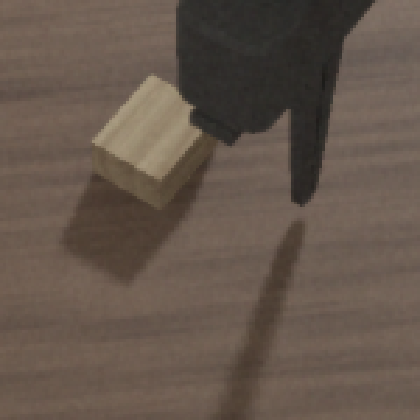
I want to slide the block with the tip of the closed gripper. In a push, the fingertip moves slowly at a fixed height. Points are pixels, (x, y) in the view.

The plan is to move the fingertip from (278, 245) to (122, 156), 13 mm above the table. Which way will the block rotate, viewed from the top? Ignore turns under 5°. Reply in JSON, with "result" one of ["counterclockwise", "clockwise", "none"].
{"result": "clockwise"}
